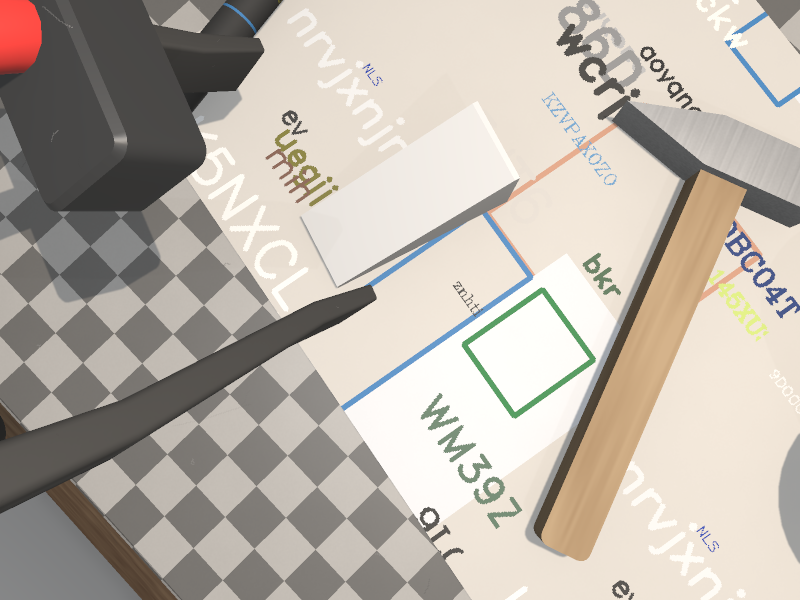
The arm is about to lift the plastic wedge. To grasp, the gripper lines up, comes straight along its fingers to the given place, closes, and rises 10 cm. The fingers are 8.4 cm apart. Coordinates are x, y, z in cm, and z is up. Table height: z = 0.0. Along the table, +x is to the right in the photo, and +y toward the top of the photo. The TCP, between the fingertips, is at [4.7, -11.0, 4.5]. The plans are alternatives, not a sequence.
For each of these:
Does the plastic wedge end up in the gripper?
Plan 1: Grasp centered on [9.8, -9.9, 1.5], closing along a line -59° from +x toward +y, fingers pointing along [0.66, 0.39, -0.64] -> Yes.
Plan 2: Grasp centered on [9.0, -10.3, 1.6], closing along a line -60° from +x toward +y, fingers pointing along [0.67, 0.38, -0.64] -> Yes.
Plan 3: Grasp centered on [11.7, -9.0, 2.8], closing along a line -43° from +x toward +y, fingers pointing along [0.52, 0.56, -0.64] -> Yes.
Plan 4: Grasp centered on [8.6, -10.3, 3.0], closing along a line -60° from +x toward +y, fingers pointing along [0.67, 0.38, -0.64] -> No.
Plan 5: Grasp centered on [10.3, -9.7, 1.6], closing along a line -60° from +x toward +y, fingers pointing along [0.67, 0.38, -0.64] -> Yes.
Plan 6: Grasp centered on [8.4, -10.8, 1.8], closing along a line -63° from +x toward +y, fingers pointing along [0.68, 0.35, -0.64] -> Yes.
